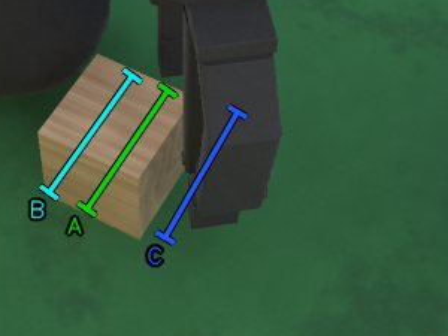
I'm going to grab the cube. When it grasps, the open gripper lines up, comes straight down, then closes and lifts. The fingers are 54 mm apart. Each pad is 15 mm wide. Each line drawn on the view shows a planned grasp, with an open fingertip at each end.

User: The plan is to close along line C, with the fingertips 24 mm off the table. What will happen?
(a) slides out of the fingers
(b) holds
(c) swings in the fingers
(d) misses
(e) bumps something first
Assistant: d
